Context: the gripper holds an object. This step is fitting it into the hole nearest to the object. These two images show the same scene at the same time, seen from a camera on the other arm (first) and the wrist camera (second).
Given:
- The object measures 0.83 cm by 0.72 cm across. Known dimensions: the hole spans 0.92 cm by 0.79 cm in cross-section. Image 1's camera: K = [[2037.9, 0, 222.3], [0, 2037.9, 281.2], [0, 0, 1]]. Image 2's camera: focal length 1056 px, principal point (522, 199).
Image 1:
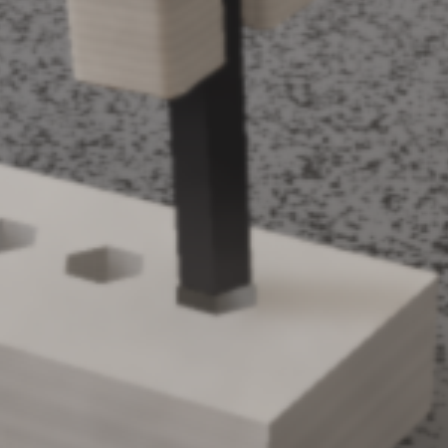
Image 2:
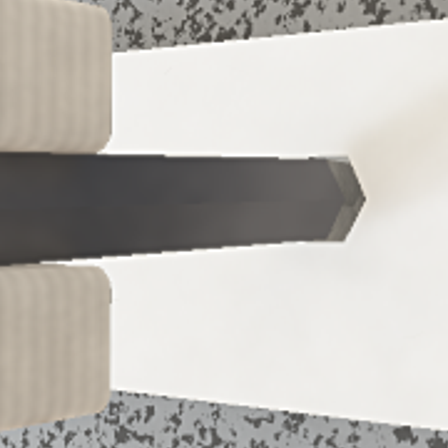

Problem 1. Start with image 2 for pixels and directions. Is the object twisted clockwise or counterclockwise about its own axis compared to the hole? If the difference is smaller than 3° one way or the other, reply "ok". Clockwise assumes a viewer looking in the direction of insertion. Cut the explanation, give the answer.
ok

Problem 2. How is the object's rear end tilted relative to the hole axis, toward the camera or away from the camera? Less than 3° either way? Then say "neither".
neither

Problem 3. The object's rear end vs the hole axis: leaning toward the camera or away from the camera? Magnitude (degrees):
1° toward

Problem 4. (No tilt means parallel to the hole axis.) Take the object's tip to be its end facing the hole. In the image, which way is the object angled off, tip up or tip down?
Tip up

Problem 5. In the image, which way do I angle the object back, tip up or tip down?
Tip down
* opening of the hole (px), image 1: (216, 294)
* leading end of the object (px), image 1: (215, 277)
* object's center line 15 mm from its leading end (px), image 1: (209, 141)
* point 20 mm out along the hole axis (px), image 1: (217, 105)
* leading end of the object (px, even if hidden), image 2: (312, 199)
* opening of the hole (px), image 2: (326, 199)
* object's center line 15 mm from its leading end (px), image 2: (183, 202)
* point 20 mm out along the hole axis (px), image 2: (152, 179)
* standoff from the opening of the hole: 2 mm
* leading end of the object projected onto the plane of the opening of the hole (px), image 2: (326, 200)
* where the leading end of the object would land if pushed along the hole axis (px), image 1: (215, 295)
